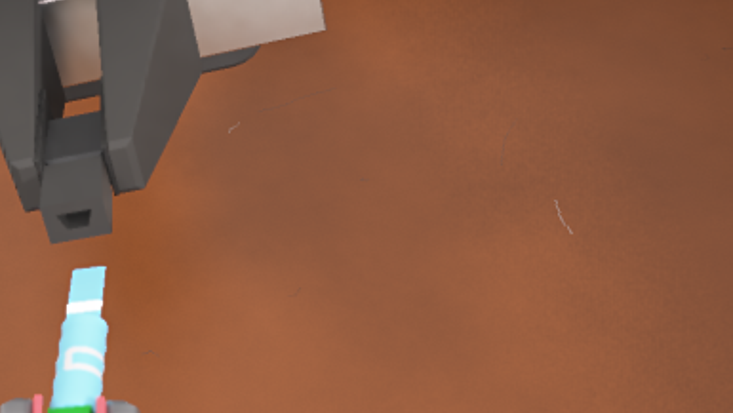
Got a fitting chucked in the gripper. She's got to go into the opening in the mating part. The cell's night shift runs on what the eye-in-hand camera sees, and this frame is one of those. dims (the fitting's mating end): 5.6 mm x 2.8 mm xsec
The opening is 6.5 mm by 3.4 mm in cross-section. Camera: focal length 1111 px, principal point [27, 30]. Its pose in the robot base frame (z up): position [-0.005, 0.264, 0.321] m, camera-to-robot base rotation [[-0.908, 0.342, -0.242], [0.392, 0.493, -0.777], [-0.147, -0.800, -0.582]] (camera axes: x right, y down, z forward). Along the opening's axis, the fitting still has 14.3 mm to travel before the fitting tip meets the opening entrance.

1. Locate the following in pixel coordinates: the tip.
[91, 273]

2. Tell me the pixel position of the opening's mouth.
[75, 220]

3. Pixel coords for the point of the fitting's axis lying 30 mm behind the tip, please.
[74, 411]

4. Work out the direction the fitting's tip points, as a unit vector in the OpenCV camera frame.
[0.13, -0.47, 0.87]

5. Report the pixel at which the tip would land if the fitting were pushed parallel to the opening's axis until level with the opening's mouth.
[92, 224]

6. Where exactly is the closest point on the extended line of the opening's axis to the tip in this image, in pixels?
[72, 269]

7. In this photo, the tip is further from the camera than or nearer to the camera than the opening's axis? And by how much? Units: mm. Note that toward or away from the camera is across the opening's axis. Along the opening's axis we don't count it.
further, 0.8 mm

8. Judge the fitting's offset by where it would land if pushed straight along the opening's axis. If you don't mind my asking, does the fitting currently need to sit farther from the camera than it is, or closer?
closer

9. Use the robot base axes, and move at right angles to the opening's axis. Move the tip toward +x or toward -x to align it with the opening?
+x

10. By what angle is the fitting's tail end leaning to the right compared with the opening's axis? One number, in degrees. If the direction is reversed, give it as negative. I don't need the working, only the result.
-3

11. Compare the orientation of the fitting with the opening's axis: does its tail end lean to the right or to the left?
left

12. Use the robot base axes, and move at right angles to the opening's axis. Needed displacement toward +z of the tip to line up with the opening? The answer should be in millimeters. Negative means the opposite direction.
1.2

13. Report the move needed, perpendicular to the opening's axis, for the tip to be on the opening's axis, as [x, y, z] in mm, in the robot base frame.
[2.6, -1.5, 1.2]

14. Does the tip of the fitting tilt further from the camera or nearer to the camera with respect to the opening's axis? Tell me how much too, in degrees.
nearer, 4 degrees

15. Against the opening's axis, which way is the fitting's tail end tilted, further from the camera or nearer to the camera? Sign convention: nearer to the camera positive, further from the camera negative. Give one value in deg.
-4

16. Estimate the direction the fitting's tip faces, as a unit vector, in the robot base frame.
[-0.49, -0.86, -0.15]

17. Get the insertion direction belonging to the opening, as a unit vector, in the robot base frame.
[-0.43, -0.88, -0.20]
